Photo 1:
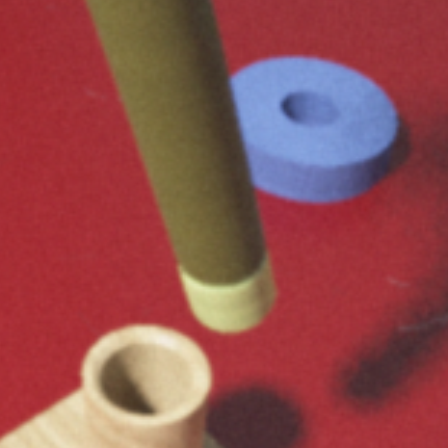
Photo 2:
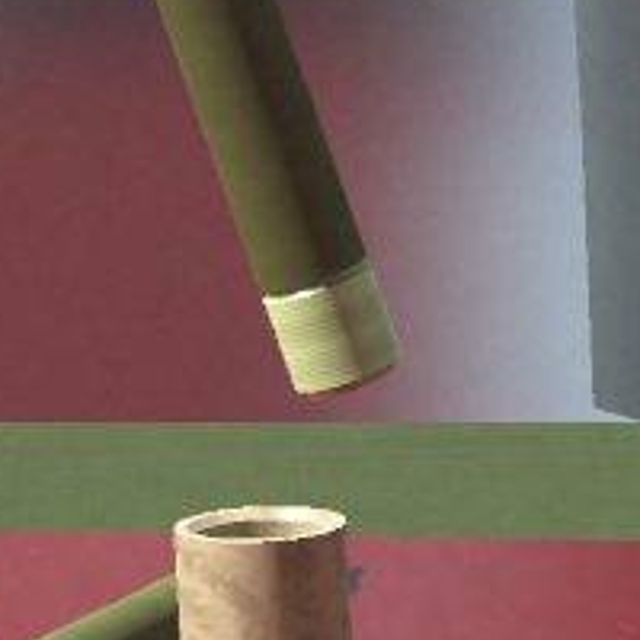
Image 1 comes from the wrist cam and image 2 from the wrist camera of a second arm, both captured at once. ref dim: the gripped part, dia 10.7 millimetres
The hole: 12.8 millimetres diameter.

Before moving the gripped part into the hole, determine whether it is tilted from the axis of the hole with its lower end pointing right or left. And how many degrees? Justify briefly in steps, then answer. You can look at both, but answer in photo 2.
Lower end at (351, 380)
30 mm back along its center line: (247, 87)
If it were straight, that would be at (337, 68)
The difference has a component of 89.9 px left
At about 10.65 px/mm, that's 89.9 / 10.65 = 8.4 mm
Its tail end leans asin(8.4 / 30) = 16° that way, so its lower end points right
So: 16 degrees right
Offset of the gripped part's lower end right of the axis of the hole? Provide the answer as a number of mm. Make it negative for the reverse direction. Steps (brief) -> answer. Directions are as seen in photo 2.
Lower end at (351, 380), hole at (259, 523)
Gap along the axis ≈ 14.6 mm
Pushed straight in, it lands at (358, 529)
Its miss has a component of 98.7 px right
Scale that way ≈ 10.26 px/mm
Offset = 98.7 / 10.26 = 9.6 mm
So: +9.6
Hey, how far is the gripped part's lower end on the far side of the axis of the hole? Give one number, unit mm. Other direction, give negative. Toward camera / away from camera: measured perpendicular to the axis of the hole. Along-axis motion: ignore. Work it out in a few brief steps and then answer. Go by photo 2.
Photo 2: lower end at (351, 380), hole at (259, 523)
Photo 1: lower end at (234, 298), hole at (146, 373)
Let g be the gap along the axis, d the offset away from photo 2's camera, and s the offset to the right in photo 2
s ≈ 9.6 mm
In photo 2 it looks 13.3 mm out along the axis: 0.98 g + 0.2 d = 13.3
In photo 1 it looks 10.6 mm across the axis (right is positive): -0.53 d + 0.84 s = 10.6
Solving: g = 14.5 mm, d = -4.8 mm
So: -4.8
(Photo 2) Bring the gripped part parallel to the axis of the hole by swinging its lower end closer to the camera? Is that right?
yes
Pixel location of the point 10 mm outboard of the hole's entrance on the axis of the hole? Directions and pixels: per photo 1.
(148, 325)
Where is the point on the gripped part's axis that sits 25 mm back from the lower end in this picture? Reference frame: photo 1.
(202, 180)
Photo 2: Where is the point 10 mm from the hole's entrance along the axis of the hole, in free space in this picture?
(254, 424)
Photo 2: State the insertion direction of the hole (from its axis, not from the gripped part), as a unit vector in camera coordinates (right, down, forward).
[0.07, 0.99, 0.15]
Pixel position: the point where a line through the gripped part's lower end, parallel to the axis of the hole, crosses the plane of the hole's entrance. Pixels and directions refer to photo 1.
(225, 370)
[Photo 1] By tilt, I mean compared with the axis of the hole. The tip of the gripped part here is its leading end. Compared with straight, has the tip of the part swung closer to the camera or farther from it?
farther
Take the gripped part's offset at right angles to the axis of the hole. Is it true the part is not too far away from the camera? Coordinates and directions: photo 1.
No
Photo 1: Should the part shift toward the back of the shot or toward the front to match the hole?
Toward the front
